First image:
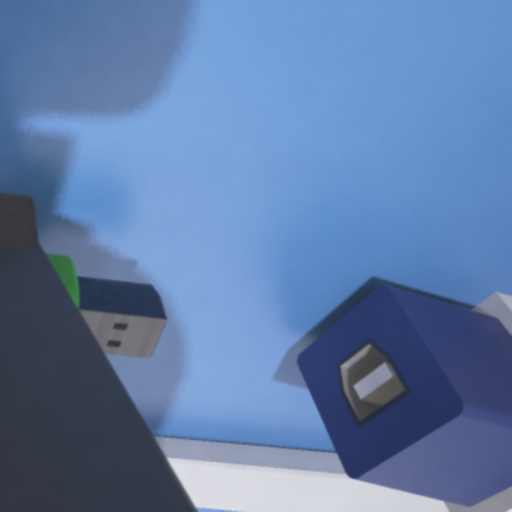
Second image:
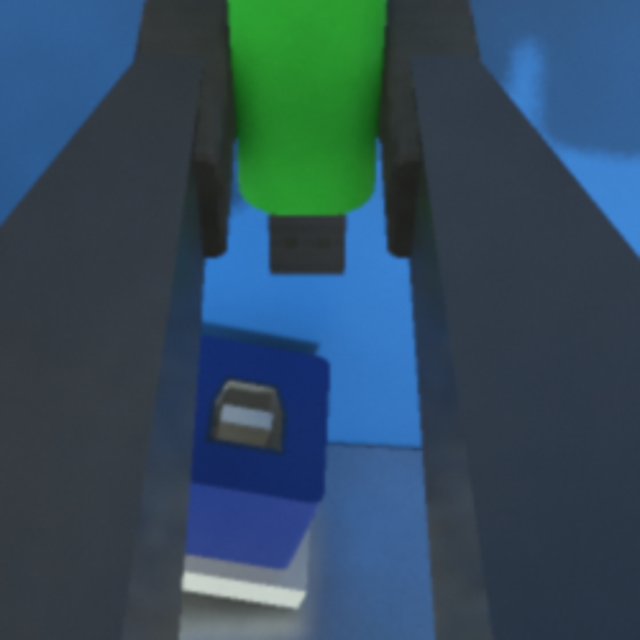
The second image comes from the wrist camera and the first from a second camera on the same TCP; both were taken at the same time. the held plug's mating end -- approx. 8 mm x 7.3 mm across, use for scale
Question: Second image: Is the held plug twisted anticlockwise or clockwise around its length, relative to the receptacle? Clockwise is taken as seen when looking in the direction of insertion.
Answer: anticlockwise
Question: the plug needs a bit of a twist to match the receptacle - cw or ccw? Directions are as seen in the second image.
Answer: cw
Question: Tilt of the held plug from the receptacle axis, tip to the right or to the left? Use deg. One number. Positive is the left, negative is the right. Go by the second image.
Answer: -13
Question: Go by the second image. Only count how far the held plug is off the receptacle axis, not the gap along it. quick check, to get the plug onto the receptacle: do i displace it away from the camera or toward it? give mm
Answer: toward the camera, 0.8 mm
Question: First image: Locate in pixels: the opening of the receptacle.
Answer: (367, 379)
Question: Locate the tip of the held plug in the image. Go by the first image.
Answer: (153, 318)
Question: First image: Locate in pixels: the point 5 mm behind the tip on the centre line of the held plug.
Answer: (117, 314)
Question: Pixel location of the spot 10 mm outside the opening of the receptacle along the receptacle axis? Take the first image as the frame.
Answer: (306, 363)
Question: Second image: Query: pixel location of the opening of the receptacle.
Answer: (248, 413)
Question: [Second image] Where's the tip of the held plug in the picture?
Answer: (307, 249)
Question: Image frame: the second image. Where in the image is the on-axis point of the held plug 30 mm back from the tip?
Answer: (307, 43)
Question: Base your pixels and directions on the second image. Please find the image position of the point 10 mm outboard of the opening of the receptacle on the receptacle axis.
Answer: (264, 371)
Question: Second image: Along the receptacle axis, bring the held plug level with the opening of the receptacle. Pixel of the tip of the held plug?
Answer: (249, 408)
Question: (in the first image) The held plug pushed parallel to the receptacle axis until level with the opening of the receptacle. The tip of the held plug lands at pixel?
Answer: (365, 374)
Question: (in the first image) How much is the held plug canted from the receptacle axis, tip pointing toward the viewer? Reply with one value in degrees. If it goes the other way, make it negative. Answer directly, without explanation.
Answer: 10
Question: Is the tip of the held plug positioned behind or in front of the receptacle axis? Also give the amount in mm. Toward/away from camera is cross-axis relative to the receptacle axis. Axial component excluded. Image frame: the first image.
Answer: behind, 0.5 mm
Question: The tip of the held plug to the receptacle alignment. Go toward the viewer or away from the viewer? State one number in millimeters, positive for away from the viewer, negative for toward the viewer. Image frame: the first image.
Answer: -0.5
